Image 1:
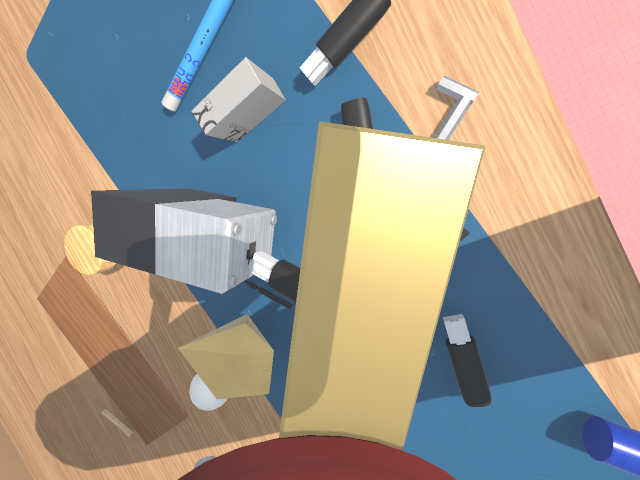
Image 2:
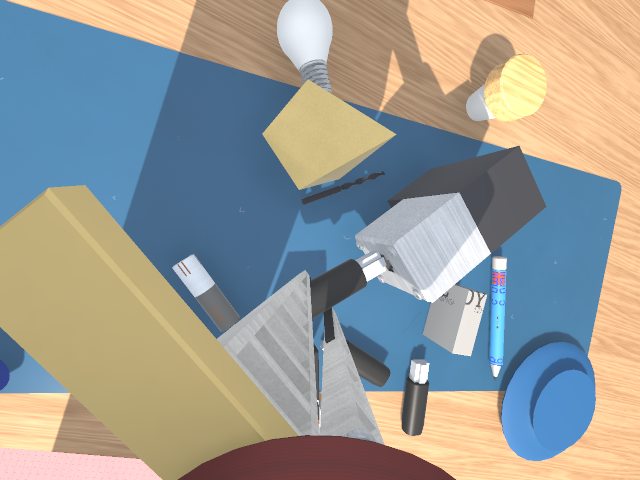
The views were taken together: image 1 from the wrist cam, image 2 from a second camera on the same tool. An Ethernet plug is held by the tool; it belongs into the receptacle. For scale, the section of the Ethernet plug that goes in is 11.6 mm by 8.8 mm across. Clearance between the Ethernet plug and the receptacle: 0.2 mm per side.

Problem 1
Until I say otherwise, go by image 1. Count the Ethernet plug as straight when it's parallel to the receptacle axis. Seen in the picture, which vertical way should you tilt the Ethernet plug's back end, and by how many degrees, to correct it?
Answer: Up, 13°

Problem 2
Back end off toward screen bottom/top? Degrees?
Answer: Toward screen bottom, 13°

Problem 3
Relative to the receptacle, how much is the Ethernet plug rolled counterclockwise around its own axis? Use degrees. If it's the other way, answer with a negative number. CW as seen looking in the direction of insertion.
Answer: 0
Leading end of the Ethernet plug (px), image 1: (255, 261)
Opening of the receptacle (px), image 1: (252, 252)
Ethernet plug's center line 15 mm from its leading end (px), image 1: (276, 273)
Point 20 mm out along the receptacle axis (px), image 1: (284, 260)
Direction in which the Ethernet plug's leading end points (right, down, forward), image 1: [-0.85, -0.41, 0.33]
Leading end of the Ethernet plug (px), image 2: (379, 260)
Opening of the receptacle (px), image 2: (386, 263)
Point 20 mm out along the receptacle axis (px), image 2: (358, 284)
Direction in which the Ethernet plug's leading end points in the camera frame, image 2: [0.85, -0.42, 0.33]
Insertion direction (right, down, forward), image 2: [0.80, -0.58, 0.16]
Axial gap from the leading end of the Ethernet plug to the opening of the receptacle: 3 mm
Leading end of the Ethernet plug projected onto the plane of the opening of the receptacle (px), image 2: (383, 257)
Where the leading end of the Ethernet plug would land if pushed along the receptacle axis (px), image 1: (250, 260)
